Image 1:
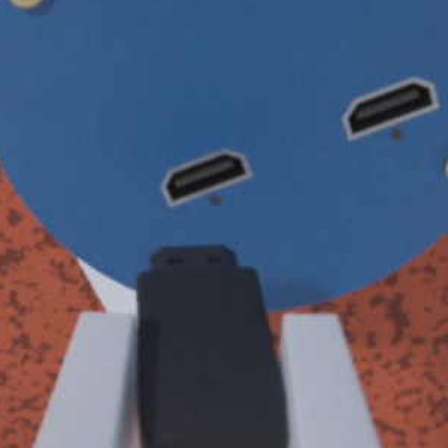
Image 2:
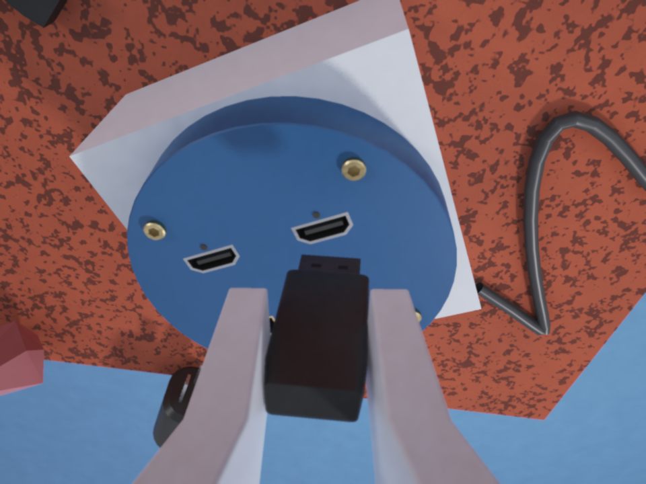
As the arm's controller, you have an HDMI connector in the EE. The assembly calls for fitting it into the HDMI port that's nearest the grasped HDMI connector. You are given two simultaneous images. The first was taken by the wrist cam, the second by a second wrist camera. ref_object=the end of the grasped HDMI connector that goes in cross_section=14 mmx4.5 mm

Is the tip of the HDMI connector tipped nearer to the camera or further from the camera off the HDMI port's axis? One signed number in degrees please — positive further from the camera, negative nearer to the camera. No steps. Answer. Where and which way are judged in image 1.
-6
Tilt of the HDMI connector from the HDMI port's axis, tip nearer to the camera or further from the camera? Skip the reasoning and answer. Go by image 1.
nearer
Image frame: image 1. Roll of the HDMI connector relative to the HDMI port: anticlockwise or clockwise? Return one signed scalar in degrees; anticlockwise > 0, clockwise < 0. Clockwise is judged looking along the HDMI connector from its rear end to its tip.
-22
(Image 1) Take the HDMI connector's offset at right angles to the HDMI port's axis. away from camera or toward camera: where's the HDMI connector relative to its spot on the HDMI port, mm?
away from camera, 5.1 mm
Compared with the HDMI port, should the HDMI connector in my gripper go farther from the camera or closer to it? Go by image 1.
It should go closer to the camera.
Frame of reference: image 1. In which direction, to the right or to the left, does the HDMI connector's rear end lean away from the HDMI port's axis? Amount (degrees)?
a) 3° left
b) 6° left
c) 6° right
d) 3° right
d
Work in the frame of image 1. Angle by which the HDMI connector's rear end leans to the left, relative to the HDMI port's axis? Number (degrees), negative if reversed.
-3
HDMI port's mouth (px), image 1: [204, 175]
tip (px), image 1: [192, 255]
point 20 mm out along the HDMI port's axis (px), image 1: [208, 227]
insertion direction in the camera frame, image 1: [-0.05, -0.50, 0.86]
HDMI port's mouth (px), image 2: [323, 229]
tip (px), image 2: [330, 263]
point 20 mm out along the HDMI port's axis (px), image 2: [319, 279]
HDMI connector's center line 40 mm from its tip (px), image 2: [312, 401]
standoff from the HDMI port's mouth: 0.0199 m
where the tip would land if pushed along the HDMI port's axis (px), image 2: [333, 214]
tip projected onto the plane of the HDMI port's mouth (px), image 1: [190, 201]
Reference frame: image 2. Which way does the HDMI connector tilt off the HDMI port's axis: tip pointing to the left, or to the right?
right
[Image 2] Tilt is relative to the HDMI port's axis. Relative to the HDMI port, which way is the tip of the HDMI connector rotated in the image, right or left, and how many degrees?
Right, 3 degrees
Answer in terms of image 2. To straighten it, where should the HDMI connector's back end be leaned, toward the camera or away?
It should be leaned away from the camera.
